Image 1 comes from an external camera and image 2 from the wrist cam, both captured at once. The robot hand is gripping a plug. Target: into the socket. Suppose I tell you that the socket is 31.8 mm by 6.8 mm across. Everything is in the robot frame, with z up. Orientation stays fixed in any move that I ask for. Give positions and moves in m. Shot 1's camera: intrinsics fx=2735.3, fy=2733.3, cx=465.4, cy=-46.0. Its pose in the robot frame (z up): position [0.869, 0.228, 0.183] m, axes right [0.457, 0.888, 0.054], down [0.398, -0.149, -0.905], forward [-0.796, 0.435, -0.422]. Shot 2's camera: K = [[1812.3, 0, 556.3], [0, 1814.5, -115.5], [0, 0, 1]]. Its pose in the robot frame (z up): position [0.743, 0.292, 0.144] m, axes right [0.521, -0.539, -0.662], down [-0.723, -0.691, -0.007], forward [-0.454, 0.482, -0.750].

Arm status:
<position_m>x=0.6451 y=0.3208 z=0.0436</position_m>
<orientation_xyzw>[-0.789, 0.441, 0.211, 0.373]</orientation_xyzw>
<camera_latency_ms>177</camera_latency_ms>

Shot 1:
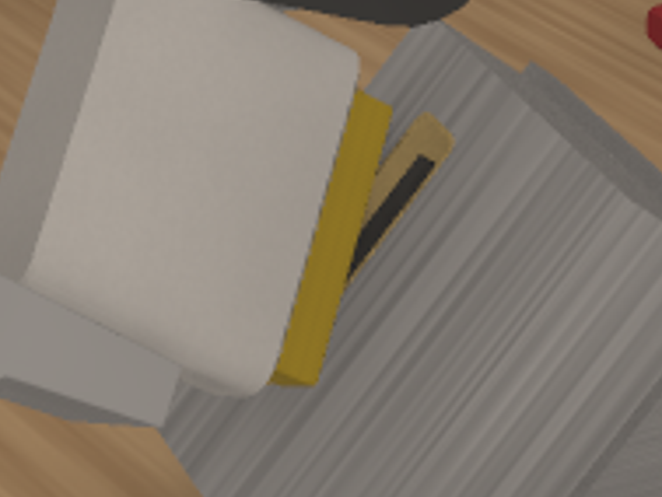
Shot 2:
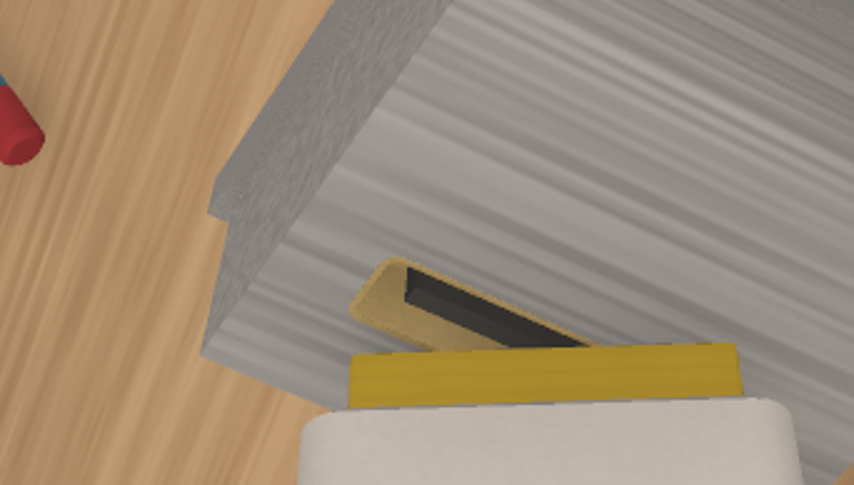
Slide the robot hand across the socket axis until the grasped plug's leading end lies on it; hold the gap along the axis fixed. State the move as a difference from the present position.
x=0.0001 y=0.0002 z=0.0002
